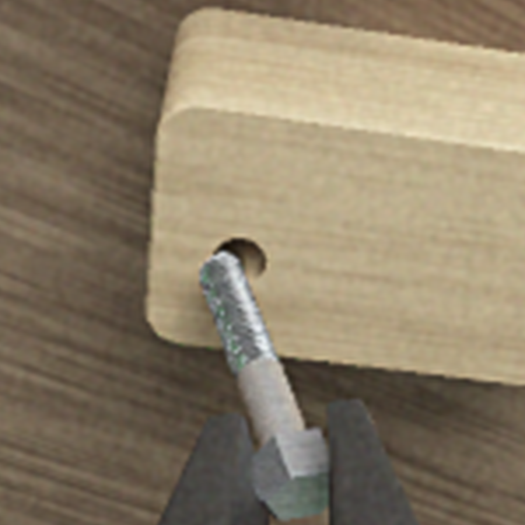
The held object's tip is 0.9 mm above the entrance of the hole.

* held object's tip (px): (219, 269)
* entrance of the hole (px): (239, 261)
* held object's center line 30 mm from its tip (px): (300, 482)
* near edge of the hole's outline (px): (241, 237)
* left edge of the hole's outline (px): (212, 258)
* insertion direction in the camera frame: [0.01, -0.71, 0.70]
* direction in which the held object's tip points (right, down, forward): [-0.29, -0.78, 0.55]
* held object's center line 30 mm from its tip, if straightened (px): (200, 458)
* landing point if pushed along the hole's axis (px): (219, 264)
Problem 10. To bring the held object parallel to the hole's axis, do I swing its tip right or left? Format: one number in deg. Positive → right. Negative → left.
19
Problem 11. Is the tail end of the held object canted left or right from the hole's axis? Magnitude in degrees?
right, 19°
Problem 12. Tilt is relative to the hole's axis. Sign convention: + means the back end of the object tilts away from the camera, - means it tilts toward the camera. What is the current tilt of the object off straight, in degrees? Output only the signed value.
+8
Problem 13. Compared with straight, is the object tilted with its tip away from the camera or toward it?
It's tilted with its tip toward the camera.
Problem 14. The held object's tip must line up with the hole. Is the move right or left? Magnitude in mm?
right, 2.1 mm
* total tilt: 20°
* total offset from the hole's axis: 2.3 mm
